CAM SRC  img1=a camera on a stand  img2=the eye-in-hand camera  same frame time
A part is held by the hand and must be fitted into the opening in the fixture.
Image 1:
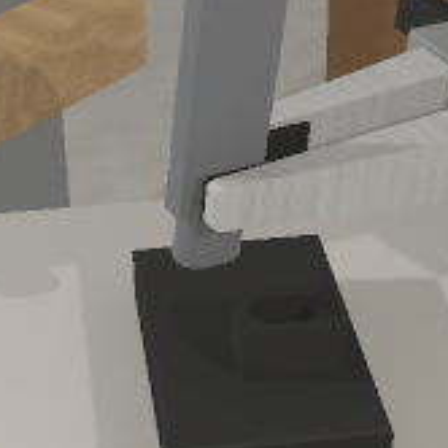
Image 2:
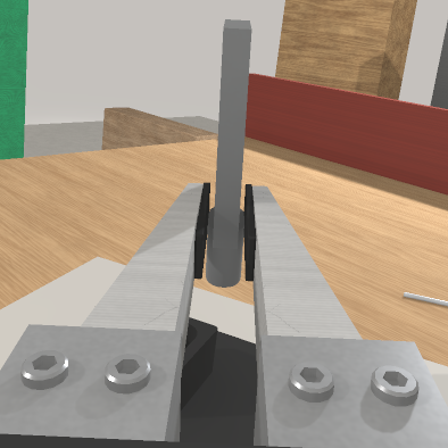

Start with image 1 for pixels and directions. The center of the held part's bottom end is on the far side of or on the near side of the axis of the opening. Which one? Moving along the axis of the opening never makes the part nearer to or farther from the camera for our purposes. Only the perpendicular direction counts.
far side

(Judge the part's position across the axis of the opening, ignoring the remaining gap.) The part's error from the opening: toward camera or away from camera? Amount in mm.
Away from camera, 2.1 mm.

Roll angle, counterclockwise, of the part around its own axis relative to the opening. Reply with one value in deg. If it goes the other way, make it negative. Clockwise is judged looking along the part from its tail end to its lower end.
+23

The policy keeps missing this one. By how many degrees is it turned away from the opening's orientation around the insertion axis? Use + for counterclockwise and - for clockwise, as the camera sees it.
23°

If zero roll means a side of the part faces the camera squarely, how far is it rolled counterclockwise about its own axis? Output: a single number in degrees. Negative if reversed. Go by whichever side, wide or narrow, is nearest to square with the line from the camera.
+34

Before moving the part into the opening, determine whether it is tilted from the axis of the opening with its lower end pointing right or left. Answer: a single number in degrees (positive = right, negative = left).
-7

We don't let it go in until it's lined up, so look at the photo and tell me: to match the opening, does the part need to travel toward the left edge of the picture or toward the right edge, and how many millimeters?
Toward the right edge, 15.0 mm

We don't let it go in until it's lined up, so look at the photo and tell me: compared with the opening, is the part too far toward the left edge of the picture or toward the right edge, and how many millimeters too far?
Toward the left edge, 15.0 mm

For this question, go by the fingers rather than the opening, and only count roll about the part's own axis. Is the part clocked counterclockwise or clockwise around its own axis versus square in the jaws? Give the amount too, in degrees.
0°

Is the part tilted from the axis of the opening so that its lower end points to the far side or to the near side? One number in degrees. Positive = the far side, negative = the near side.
0
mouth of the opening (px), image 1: [287, 308]
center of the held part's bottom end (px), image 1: [205, 254]
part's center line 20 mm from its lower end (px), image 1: [217, 158]
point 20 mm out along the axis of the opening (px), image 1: [289, 215]
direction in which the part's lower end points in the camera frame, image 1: [-0.11, 0.81, 0.57]
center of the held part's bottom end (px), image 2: [223, 272]
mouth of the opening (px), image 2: [170, 337]
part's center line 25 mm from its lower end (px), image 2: [229, 168]
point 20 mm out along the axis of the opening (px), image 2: [179, 248]
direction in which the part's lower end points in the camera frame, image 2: [-0.05, 0.94, 0.33]
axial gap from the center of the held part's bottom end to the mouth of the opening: 10.5 mm
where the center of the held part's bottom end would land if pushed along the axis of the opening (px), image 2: [218, 314]
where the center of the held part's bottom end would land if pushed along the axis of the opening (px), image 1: [206, 301]

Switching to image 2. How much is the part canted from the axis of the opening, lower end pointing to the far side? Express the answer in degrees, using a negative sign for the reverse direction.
+6

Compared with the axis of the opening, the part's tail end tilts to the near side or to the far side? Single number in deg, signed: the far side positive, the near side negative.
-6
